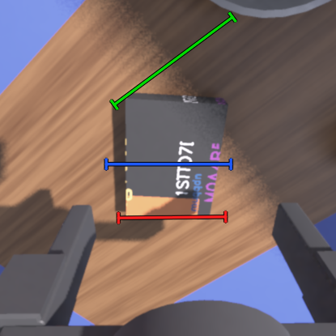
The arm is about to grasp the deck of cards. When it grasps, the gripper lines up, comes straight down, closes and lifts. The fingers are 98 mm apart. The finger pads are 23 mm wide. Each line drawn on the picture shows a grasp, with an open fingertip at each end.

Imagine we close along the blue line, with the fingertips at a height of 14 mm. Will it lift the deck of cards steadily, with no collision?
Yes
